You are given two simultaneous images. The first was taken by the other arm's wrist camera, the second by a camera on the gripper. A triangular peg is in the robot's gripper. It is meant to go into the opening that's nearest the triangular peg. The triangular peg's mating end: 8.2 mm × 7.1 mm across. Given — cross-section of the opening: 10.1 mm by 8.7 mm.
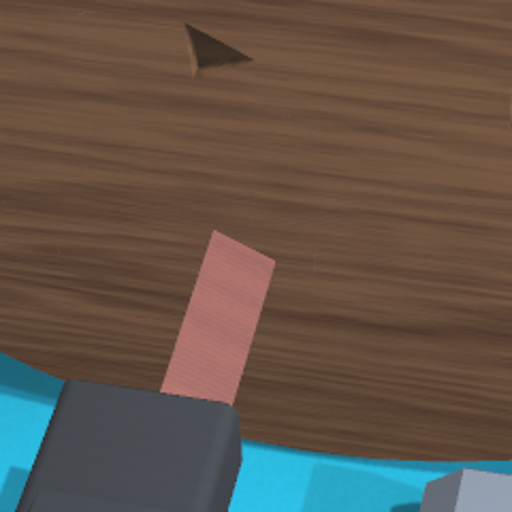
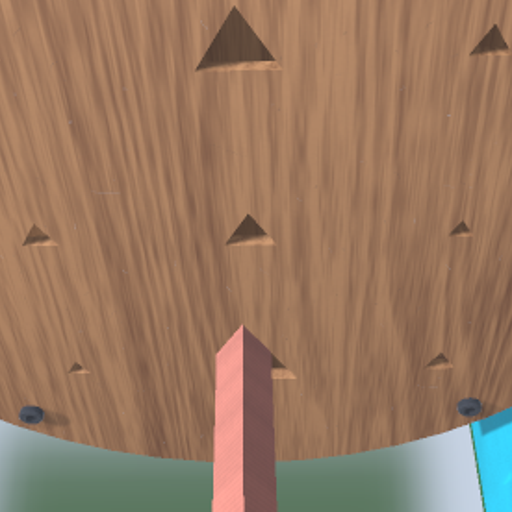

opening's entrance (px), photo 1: (211, 54)
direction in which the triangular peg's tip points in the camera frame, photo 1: [0.21, -0.81, 0.55]
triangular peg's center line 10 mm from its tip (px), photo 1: (214, 323)
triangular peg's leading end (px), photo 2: (243, 342)
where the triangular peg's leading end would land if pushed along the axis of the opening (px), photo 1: (295, 68)
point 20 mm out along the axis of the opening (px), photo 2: (245, 325)
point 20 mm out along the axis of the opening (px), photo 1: (169, 169)
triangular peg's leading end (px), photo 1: (236, 253)
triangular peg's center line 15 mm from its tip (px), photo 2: (244, 441)
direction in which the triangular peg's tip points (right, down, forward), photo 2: [-0.05, -0.59, 0.80]
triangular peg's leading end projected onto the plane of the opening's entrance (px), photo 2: (250, 193)
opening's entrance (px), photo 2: (249, 234)
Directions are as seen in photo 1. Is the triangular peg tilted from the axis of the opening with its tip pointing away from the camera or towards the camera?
towards
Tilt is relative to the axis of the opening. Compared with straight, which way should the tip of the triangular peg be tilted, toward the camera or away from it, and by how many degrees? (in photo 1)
Away from the camera, 3°
